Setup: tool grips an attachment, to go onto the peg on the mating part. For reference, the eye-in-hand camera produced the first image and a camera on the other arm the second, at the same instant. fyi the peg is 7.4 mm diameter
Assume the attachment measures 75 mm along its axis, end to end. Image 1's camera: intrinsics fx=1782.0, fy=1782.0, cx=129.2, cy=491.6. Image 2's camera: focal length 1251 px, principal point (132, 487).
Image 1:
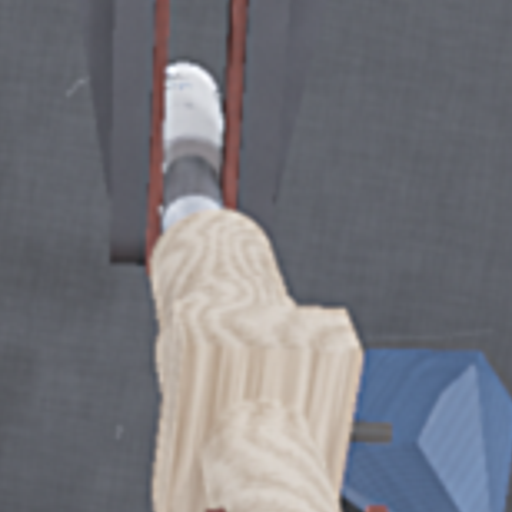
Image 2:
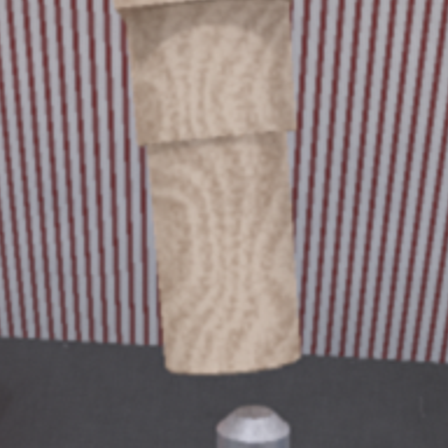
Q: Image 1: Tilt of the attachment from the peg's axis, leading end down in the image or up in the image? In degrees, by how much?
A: up, 10 degrees
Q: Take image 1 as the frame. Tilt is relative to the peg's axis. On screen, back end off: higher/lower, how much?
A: Lower, 10°
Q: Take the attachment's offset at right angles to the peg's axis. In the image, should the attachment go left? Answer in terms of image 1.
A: Yes
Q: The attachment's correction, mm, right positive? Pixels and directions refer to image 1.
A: -2 mm
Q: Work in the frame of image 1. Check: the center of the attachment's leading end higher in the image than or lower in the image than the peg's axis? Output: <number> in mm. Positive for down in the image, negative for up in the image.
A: 3
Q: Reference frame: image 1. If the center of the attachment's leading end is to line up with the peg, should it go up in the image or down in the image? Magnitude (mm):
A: up, 3 mm
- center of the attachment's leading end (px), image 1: (211, 266)
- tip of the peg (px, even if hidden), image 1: (194, 231)
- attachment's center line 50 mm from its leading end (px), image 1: (267, 483)
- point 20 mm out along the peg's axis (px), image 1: (198, 269)
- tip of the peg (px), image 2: (253, 412)
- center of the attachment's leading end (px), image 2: (233, 363)
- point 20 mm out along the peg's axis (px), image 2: (258, 214)
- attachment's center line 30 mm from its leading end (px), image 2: (210, 55)
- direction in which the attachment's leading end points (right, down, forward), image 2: [0.09, 0.97, 0.24]
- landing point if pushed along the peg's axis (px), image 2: (232, 402)
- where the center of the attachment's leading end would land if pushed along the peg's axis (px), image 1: (210, 258)
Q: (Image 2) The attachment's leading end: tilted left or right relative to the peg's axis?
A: right
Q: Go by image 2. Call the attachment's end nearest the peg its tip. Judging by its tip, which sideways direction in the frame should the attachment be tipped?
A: Left
